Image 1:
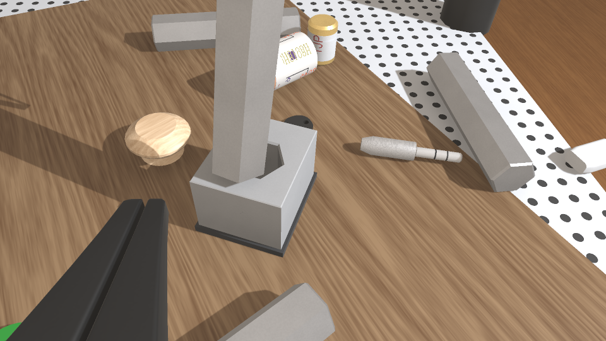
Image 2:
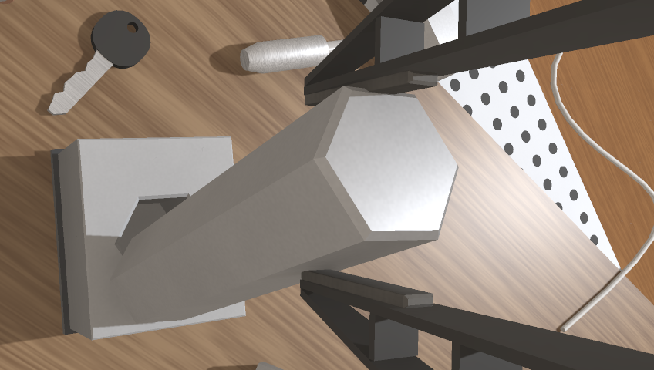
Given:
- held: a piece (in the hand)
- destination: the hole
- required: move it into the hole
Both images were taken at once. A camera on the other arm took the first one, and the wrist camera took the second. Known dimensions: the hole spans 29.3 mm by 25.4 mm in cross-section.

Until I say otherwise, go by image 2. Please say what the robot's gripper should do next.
Swing the piece's back end 11° toward the bottom of the picture, pivoting on its tip. Roll it 4° counterclockwise, as seen from its back end. Move the piece 12 mm toward the top of the picture and 3 mm to the far side. Then guide it straight in.
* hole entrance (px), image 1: [255, 156]
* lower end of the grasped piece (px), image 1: [237, 166]
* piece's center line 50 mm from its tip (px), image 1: [244, 75]
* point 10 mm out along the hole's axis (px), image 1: [255, 142]
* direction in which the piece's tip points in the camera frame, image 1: [-0.15, 0.78, 0.61]
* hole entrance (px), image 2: [167, 239]
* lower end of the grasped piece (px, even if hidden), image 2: [156, 280]
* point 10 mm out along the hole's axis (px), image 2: [177, 238]
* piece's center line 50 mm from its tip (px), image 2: [222, 247]
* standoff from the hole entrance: 3 mm
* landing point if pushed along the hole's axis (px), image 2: [154, 279]
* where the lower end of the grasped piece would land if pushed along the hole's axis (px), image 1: [238, 170]
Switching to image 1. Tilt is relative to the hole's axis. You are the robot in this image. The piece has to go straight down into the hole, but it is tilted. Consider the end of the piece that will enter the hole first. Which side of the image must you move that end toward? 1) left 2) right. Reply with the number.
2
